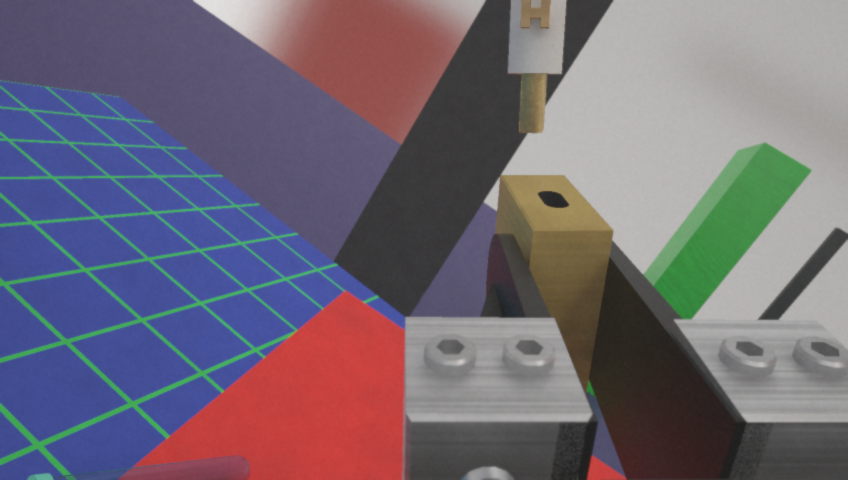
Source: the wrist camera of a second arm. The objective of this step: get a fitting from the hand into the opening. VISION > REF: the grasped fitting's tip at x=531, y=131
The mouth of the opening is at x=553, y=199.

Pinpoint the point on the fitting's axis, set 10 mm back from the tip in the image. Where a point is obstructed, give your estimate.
x=535, y=63
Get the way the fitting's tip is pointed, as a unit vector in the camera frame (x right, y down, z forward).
[-0.01, 0.97, 0.24]
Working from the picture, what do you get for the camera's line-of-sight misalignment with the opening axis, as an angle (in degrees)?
70 deg
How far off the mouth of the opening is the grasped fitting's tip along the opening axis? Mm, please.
11.2 mm
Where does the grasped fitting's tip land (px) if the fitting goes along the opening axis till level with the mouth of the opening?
x=524, y=200
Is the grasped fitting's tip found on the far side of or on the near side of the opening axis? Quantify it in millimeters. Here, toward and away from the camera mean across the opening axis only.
Near side, 1.8 mm
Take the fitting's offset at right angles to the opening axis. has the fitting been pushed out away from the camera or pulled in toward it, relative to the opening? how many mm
pulled in toward the camera, 1.8 mm
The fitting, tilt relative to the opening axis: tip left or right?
Right
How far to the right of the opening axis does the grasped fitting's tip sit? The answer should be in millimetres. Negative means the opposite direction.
-4.5
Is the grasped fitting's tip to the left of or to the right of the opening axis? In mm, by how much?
Left, 4.5 mm
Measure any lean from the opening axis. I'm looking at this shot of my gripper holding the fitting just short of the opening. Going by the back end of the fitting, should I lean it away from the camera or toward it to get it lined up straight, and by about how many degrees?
Toward the camera, 10°
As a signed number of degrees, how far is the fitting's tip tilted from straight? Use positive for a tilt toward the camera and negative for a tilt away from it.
+10°
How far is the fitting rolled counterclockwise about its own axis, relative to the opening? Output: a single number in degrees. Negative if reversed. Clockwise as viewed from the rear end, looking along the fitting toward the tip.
-18
